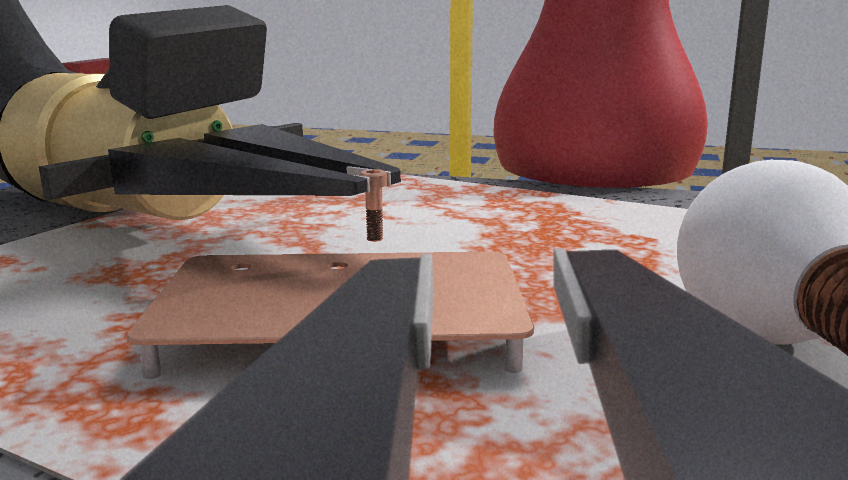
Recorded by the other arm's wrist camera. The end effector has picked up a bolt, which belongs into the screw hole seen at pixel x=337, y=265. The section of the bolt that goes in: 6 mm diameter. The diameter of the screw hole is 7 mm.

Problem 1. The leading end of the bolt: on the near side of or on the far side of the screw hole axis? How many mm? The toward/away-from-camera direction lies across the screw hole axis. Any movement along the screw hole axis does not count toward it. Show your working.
Tip at (374, 239), screw hole at (337, 265)
Gap along the axis ≈ 8.7 mm
Pushed straight in, it lands at (375, 263)
Its miss has a component of 1.1 px to the far side
Scale that way ≈ 0.95 px/mm
Offset = 1.1 / 0.95 = 1.2 mm
Answer: 1.2 mm to the far side
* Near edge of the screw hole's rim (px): (337, 268)
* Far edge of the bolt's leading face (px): (374, 236)
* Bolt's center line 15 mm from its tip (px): (373, 197)
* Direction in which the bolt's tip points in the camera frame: [0.01, 0.95, 0.30]
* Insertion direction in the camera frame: [0.01, 0.95, 0.30]
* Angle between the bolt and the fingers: 92°
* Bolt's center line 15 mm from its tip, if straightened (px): (373, 197)
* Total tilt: 0°
